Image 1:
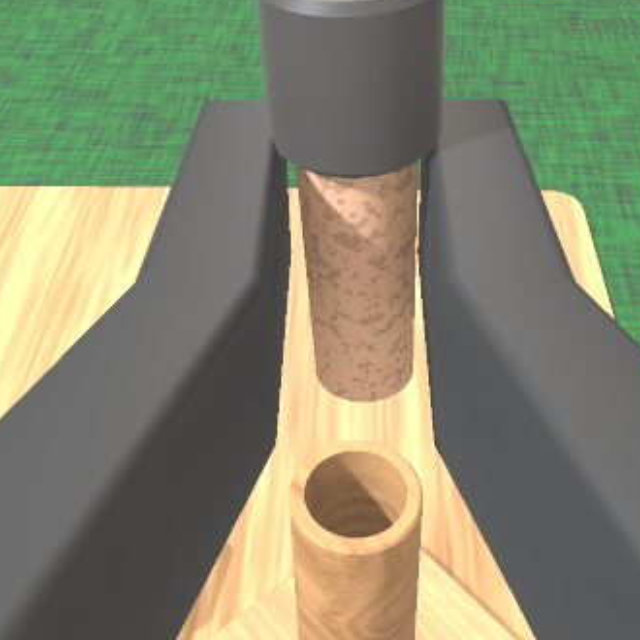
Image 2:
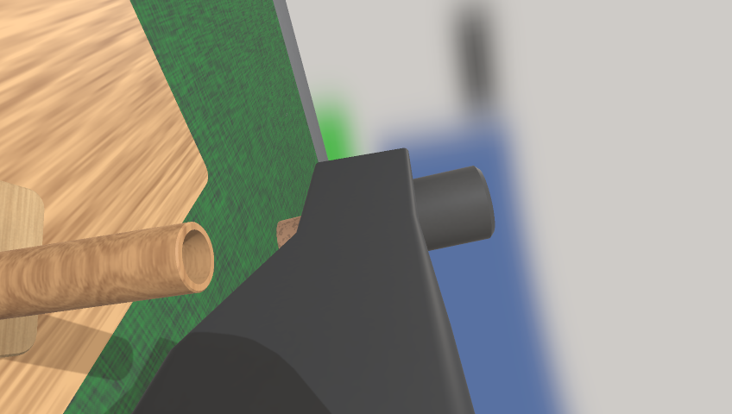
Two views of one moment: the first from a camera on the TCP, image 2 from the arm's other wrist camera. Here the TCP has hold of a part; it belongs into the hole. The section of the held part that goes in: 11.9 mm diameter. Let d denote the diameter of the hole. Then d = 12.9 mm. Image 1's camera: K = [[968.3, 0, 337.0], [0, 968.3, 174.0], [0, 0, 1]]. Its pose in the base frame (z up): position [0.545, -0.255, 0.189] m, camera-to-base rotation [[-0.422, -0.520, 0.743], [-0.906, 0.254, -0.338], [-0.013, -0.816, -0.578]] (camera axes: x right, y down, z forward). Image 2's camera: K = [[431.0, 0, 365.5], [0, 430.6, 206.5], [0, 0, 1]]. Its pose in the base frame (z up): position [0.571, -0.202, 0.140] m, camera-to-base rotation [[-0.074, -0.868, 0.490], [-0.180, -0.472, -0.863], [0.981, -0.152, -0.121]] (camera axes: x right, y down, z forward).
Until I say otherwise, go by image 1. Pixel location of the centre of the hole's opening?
x=355, y=492
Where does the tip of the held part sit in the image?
x=364, y=367
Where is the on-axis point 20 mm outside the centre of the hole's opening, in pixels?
x=355, y=381
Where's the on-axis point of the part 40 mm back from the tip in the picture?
x=352, y=41
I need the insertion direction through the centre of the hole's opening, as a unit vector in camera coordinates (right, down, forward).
[0.01, 0.82, 0.58]
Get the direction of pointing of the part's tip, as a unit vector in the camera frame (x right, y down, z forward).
[0.04, 0.85, 0.52]
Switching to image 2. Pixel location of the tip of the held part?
x=285, y=243
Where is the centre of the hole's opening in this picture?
x=197, y=256
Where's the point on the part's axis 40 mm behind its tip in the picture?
x=454, y=207
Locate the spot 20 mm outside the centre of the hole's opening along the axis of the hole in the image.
x=278, y=244
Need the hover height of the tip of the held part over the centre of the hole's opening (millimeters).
21.0 mm
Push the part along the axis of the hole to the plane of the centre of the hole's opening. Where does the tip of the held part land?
x=201, y=256
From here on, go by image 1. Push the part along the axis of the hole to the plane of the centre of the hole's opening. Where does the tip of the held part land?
x=364, y=484
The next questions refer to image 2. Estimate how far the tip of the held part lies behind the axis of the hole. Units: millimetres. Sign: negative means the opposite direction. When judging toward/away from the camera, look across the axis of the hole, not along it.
1.6
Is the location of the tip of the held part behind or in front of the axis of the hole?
Behind
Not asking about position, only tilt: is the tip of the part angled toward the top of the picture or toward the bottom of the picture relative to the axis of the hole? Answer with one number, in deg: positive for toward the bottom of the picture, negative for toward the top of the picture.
3.6
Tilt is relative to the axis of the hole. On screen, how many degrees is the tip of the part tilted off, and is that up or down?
3.6°, down
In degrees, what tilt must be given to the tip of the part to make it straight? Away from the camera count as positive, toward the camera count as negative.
+1.8°
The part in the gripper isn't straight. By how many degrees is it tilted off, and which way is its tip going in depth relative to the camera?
1.8°, tip toward the camera
